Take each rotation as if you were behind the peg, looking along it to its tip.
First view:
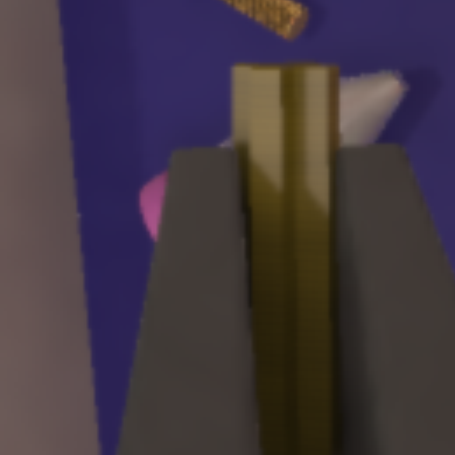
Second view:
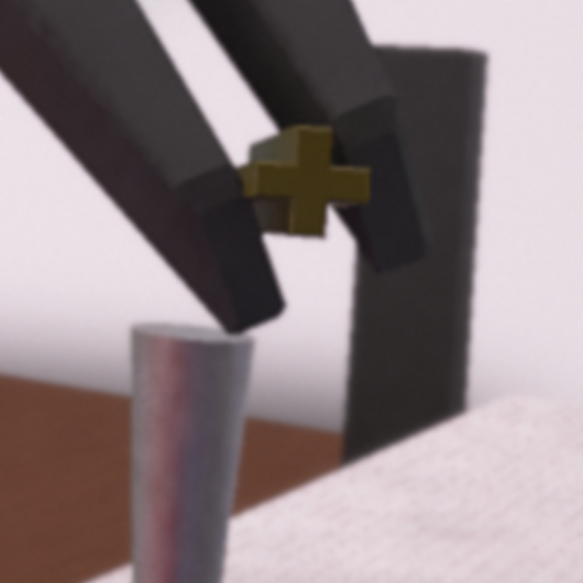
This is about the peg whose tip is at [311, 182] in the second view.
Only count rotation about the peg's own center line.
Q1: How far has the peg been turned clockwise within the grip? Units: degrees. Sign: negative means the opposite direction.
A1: -28.0
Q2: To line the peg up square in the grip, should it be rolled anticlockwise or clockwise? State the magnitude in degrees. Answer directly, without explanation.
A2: 28.0° clockwise
